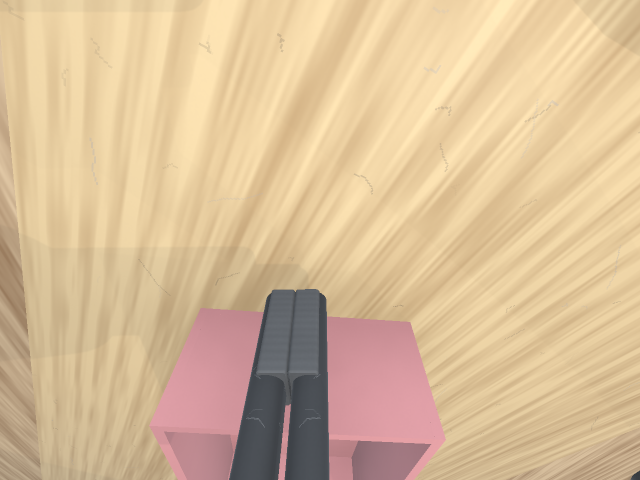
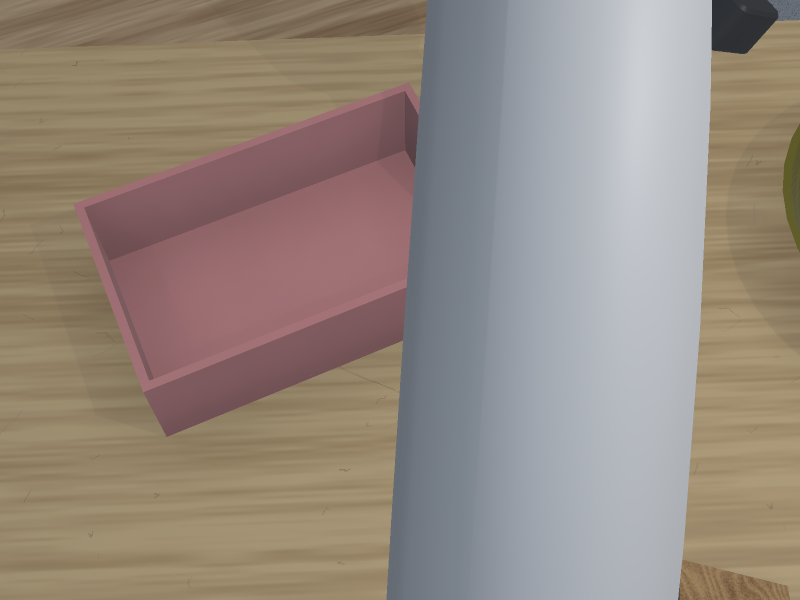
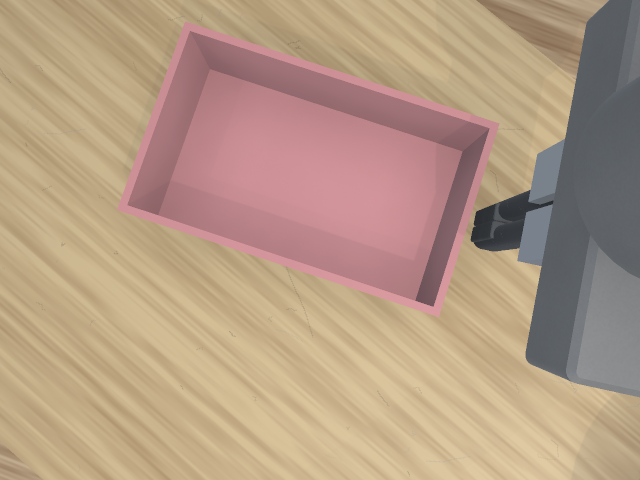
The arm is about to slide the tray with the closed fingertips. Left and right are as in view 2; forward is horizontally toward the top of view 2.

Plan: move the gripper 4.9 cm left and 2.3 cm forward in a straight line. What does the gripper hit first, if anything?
The tray
